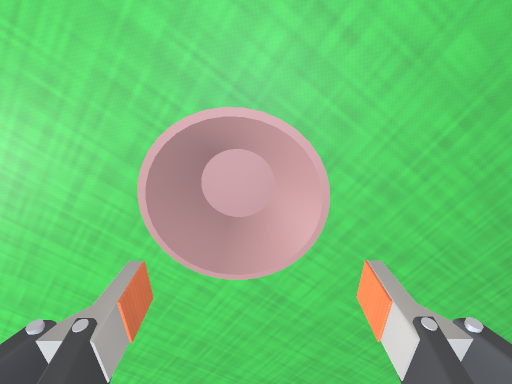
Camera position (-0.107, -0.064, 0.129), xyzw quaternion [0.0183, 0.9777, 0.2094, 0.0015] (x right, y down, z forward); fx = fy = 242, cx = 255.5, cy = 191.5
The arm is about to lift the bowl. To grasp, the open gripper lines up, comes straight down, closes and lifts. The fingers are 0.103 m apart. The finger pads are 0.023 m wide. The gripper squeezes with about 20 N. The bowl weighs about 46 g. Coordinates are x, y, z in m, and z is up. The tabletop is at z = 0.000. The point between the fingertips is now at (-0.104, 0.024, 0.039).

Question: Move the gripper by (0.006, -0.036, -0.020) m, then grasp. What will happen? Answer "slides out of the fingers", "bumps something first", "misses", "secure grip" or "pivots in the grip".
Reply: secure grip
